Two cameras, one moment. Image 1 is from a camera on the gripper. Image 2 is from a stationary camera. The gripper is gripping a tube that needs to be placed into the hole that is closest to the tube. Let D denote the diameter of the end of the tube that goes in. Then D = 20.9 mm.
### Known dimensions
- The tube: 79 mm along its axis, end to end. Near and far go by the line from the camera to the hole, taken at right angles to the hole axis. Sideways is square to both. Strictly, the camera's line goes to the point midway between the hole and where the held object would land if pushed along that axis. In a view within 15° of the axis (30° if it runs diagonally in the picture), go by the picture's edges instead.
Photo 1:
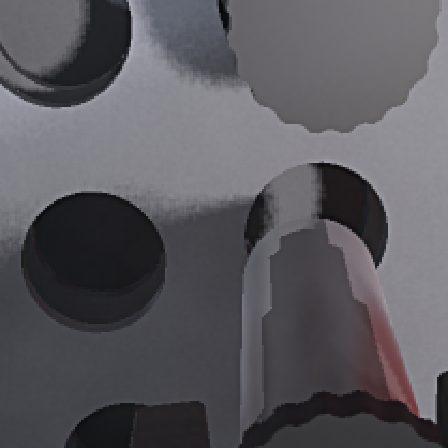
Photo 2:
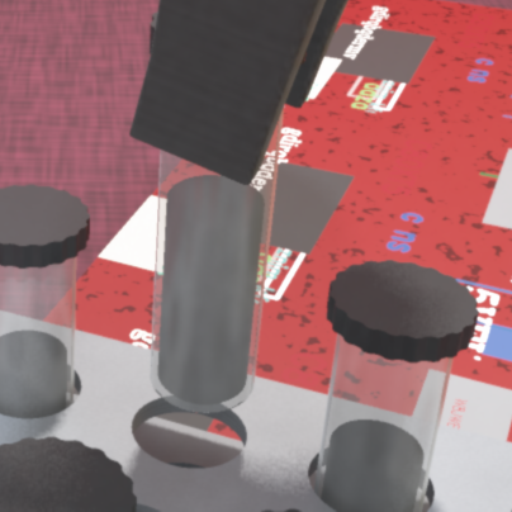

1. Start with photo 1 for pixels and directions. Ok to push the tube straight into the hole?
Not yet. Swing the tube's rear end 4.3° right, pivoting on its tip. Shift the tube 4.0 mm right and 1.5 mm closer to the camera. Then slide it straight in.
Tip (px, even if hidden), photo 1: (309, 281)
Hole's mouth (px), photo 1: (316, 235)
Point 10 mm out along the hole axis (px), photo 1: (323, 251)
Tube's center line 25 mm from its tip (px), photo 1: (317, 337)
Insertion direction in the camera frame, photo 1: [-0.07, -0.45, 0.89]
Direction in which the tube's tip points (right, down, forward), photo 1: [0.00, -0.47, 0.88]
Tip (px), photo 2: (201, 381)
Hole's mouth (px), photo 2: (188, 430)
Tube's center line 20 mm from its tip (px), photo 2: (207, 303)
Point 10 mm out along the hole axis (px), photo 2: (191, 392)
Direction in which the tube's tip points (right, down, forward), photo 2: [0.04, 0.84, 0.55]
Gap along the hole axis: 16.1 mm
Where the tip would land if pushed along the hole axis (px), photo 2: (196, 442)
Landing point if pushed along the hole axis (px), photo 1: (298, 253)
